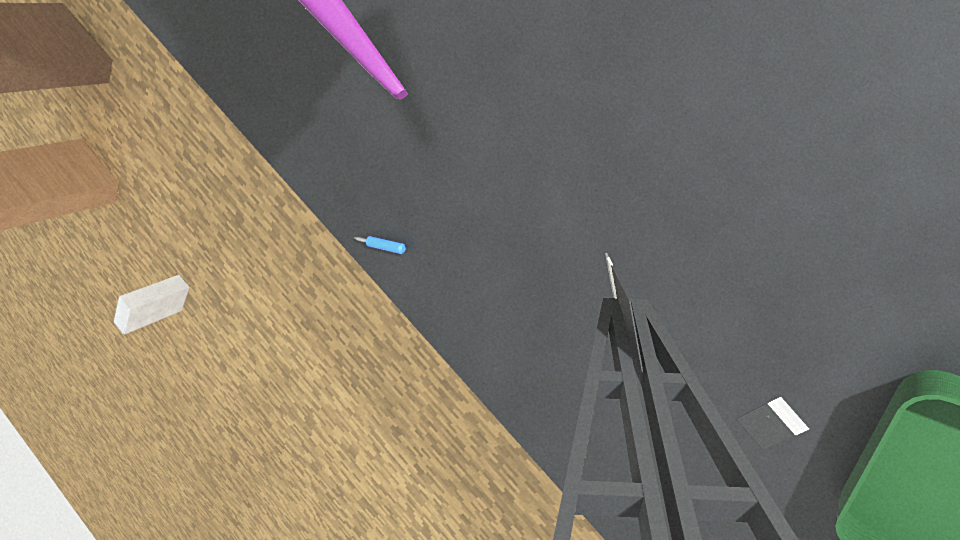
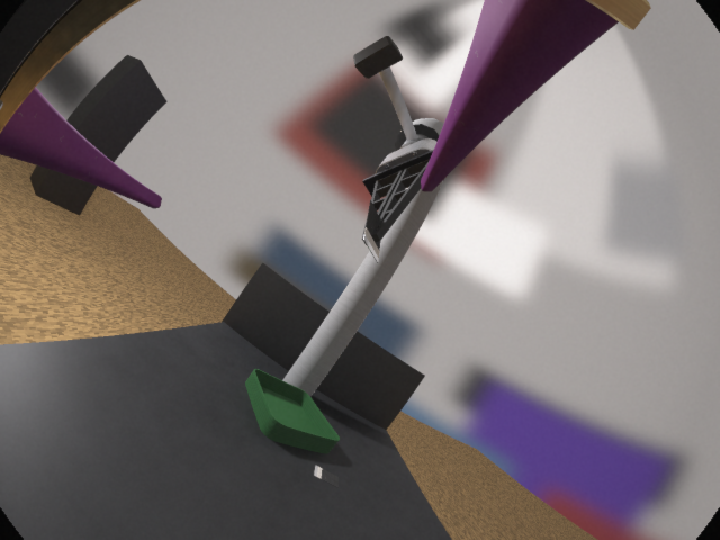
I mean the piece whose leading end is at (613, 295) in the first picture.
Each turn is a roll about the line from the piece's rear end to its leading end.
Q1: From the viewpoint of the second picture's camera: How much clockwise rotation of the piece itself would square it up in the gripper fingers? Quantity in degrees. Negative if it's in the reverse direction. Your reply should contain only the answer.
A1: -15
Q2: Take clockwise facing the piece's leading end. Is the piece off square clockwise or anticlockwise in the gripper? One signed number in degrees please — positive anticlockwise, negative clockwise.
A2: -15
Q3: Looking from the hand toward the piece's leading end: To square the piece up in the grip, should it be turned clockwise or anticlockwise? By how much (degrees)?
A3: Clockwise, 15 degrees
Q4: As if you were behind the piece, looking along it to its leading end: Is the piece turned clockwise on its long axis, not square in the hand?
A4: No
